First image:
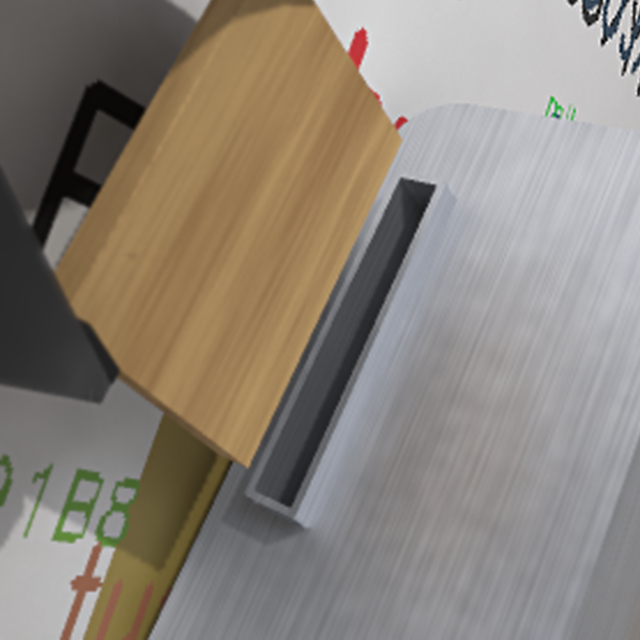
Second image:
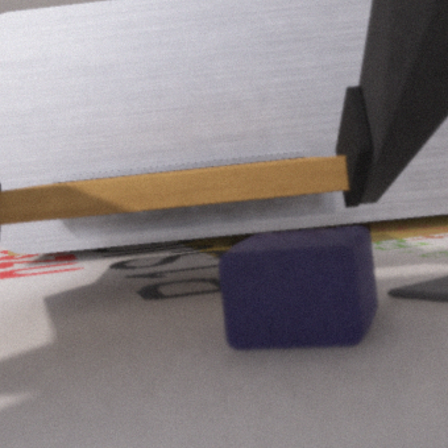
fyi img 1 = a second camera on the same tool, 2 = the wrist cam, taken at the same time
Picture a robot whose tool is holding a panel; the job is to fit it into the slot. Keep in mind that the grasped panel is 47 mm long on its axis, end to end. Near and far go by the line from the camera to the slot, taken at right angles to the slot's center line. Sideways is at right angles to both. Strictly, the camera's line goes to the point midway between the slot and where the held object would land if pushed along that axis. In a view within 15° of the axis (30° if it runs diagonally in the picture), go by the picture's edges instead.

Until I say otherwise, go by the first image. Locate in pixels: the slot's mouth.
(349, 331)
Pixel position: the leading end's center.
(316, 290)
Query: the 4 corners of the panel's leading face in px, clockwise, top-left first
(374, 135), (403, 140), (248, 468), (220, 455)
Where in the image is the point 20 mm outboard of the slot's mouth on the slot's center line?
(297, 273)
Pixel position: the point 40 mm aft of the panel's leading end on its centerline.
(186, 145)
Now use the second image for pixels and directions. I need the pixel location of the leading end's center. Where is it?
(177, 183)
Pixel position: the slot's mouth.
(180, 185)
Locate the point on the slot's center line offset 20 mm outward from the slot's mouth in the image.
(176, 188)
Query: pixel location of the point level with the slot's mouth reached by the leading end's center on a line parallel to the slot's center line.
(180, 181)
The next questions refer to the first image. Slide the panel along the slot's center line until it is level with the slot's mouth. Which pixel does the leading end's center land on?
(353, 333)
